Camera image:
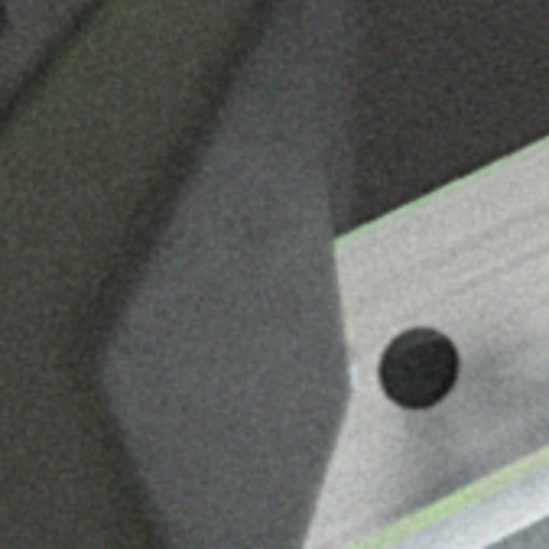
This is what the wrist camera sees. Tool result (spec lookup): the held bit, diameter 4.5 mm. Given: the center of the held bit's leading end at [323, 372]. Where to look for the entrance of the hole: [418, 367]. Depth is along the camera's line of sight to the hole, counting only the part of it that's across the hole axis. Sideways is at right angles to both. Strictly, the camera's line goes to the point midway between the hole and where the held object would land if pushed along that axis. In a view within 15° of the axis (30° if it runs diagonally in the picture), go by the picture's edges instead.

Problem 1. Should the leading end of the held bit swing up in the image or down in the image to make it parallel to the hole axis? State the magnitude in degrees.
Unclear from this view: probably between 27 deg up and 13 deg down. A closer look or another angle would help.
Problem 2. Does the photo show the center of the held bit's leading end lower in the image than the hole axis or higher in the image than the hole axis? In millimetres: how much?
2.7 mm lower
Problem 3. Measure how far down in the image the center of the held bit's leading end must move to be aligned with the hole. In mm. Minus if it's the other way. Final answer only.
-2.7
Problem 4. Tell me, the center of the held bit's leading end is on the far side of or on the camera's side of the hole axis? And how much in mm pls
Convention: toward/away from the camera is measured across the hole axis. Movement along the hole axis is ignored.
1.3 mm to the far side
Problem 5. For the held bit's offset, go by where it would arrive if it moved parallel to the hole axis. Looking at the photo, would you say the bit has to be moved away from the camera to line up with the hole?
No
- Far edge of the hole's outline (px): [383, 350]
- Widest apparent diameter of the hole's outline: 88 px
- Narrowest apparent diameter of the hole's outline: 79 px
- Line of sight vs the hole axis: 16 deg
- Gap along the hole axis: 13.0 mm
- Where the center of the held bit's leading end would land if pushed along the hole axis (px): [380, 398]
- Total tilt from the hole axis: 1 deg
